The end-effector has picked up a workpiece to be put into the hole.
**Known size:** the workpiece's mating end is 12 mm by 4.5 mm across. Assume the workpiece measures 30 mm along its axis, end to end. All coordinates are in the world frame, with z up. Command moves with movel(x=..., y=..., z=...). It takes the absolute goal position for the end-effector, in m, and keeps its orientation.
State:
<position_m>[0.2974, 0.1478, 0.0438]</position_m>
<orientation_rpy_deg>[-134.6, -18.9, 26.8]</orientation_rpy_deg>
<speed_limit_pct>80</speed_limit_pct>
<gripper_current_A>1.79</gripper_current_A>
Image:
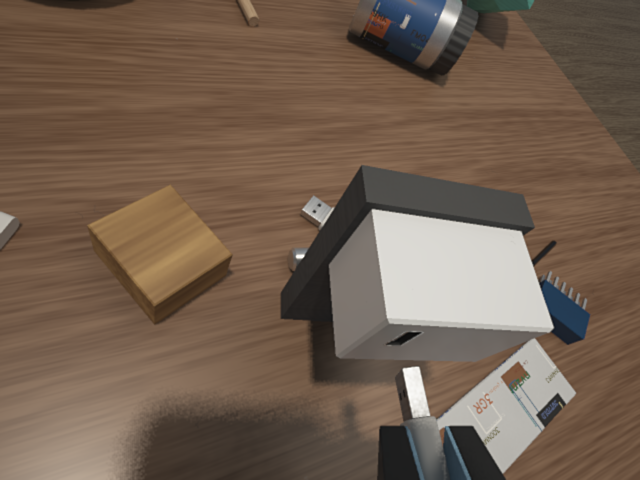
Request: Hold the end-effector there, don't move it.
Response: movel(x=0.2974, y=0.1478, z=0.0438)
